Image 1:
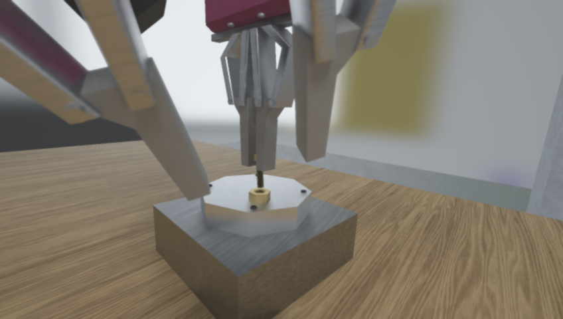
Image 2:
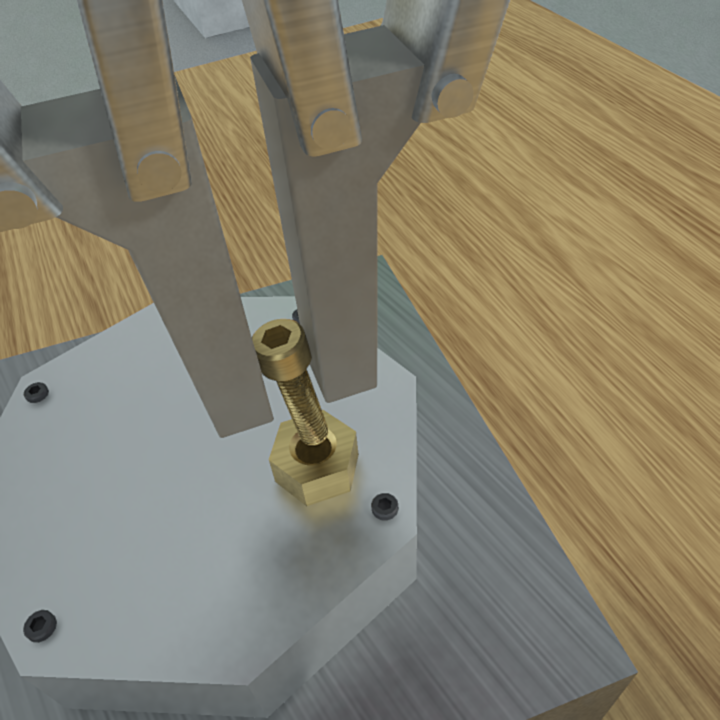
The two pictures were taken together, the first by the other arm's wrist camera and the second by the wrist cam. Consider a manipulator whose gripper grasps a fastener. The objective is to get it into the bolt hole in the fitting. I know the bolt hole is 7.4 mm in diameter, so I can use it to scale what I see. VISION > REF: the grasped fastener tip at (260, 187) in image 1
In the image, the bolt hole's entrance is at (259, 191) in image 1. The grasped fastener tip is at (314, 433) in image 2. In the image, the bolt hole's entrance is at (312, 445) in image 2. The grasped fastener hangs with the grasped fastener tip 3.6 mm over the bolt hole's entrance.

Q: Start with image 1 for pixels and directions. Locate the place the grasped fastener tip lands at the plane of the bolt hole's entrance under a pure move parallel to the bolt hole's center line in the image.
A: (260, 191)

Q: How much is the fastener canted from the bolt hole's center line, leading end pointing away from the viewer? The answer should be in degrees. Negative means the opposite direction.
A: -5

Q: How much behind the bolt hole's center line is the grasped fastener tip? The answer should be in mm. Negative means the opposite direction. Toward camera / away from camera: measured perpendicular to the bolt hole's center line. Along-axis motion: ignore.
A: -0.6

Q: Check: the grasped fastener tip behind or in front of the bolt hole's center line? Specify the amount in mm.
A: in front, 0.6 mm

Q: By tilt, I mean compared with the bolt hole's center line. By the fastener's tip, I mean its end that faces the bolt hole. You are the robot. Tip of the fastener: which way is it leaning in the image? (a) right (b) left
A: a

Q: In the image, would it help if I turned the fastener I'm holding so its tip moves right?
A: No

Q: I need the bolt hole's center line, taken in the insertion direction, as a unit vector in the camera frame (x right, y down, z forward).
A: [-0.04, 0.98, 0.22]

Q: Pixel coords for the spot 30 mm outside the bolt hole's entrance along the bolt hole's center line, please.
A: (260, 155)

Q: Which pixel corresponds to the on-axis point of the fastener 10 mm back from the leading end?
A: (260, 175)

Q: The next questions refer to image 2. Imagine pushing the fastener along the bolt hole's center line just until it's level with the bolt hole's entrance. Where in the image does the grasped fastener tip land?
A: (316, 443)

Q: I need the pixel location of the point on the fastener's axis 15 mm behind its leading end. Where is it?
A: (295, 386)

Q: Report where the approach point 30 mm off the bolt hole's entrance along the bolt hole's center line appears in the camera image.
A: (291, 340)

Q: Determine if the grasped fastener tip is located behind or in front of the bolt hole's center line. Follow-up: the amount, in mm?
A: behind, 0.2 mm
